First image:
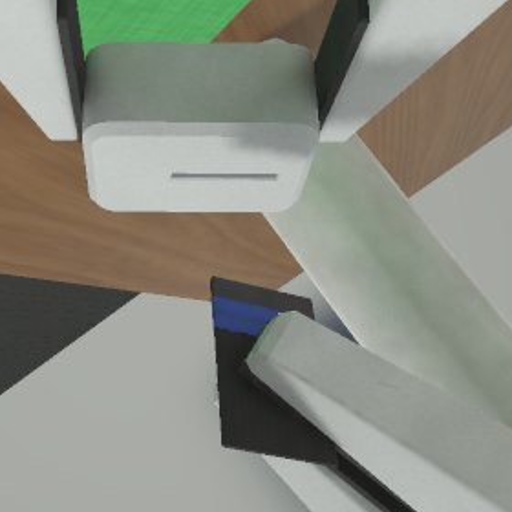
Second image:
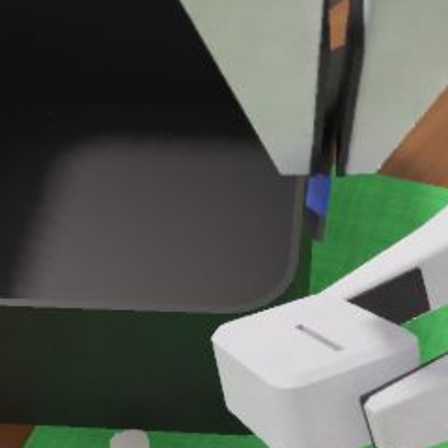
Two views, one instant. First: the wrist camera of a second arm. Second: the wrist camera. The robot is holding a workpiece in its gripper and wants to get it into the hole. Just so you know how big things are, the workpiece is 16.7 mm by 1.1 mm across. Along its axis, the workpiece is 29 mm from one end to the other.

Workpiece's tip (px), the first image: x=261, y=289
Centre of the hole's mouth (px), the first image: x=224, y=176
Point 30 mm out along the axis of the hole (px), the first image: x=229, y=352
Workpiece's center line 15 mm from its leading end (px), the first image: x=270, y=368
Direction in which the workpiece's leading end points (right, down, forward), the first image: [0.00, -0.75, 0.66]
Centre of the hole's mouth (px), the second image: x=318, y=336
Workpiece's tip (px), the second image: x=312, y=234
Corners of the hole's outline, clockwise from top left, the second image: x=293, y=325, x=301, y=322, x=345, y=347, x=337, y=350
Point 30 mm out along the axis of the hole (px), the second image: x=289, y=169
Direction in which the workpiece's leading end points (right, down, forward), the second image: [-0.13, 0.96, 0.24]
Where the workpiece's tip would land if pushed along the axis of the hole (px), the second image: x=331, y=344
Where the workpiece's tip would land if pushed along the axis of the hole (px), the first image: x=256, y=178
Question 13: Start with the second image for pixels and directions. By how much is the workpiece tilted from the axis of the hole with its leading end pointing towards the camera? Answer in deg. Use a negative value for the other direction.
+7
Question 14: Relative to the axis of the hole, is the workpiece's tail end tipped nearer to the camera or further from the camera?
Further
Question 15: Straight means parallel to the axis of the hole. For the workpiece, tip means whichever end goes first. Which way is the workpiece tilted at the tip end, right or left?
Left
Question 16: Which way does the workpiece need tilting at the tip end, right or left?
Right
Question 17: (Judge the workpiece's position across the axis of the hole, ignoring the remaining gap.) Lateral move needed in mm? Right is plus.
-1.9 mm
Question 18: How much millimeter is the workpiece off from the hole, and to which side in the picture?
1.9 mm to the right
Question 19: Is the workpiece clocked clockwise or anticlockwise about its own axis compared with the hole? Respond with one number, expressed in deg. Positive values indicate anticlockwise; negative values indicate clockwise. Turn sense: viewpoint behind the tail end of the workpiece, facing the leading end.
-19
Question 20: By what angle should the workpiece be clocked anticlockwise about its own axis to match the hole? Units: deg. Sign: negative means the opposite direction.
+19
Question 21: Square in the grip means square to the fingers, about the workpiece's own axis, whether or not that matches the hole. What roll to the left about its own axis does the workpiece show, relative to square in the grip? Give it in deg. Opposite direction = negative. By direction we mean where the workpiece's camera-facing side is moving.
-6
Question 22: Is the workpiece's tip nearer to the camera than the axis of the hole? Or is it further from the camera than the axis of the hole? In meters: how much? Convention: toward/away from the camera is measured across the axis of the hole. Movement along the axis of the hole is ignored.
0.0049 m nearer
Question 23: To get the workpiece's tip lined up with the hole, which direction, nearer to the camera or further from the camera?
Further
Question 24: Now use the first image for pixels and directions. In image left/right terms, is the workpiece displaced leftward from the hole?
No
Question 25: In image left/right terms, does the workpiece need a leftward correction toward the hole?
Yes
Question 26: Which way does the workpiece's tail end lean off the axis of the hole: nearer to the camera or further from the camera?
Nearer
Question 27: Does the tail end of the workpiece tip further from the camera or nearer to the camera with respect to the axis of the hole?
Nearer
